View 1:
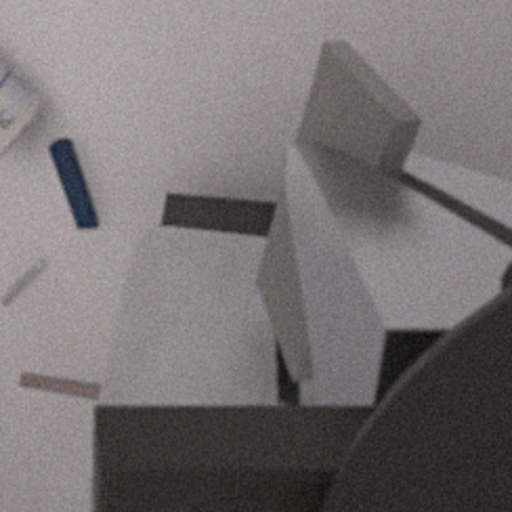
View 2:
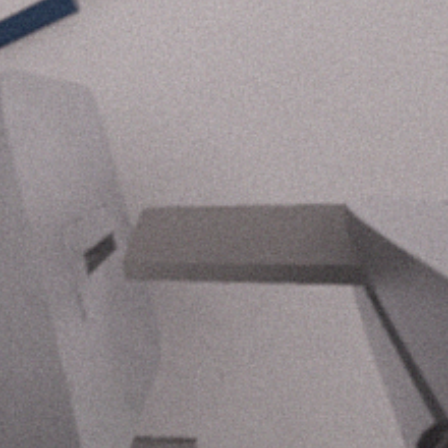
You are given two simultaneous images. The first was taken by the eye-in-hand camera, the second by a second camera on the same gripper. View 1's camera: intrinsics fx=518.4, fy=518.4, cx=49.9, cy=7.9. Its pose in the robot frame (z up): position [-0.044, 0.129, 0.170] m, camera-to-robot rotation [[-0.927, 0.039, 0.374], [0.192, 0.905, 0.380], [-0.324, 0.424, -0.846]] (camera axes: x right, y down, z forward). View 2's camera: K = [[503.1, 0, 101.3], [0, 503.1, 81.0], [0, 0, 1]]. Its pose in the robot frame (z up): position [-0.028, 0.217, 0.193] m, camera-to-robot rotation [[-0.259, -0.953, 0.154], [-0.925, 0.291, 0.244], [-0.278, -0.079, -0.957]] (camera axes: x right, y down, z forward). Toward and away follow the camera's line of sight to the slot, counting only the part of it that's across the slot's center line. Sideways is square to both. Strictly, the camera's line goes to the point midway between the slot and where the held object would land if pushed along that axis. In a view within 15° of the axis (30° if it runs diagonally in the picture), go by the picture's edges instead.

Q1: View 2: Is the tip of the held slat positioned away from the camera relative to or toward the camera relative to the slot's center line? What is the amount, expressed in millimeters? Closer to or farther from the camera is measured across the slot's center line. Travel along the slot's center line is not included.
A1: 0 mm
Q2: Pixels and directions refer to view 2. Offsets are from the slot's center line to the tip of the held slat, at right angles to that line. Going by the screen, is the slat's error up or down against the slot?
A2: The error is up on the screen.
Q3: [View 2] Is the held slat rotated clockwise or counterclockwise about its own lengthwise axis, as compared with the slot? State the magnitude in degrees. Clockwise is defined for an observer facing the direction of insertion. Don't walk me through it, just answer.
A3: 19° counterclockwise
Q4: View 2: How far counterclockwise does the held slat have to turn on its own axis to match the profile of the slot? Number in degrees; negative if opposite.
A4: -19
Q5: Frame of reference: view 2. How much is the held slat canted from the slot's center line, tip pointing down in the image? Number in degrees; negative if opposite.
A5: -12
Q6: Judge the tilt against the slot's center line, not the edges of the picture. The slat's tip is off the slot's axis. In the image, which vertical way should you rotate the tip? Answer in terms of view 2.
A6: Down
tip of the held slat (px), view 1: (281, 327)
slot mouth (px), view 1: (286, 351)
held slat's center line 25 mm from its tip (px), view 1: (307, 252)
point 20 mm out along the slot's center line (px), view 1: (284, 290)
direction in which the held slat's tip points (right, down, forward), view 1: [0.00, 0.89, 0.46]
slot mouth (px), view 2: (102, 251)
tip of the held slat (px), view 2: (134, 240)
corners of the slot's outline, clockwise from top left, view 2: (83, 254), (112, 231), (117, 249), (89, 277)
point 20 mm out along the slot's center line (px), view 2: (191, 231)
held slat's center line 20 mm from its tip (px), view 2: (230, 240)
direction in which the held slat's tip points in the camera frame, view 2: [-0.95, 0.09, 0.29]
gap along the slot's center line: 8 mm
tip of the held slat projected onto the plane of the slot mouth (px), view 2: (101, 247)
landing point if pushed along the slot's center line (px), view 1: (282, 349)
